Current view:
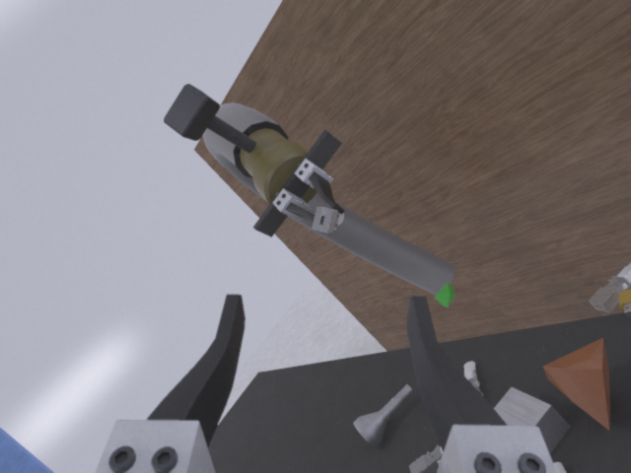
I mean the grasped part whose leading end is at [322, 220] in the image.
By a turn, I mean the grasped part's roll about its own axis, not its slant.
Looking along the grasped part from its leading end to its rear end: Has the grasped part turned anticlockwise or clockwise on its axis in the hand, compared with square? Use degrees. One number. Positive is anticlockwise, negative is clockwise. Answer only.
24
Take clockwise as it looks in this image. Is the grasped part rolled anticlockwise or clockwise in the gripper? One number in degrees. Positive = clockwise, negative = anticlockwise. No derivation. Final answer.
-24
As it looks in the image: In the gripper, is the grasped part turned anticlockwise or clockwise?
Anticlockwise
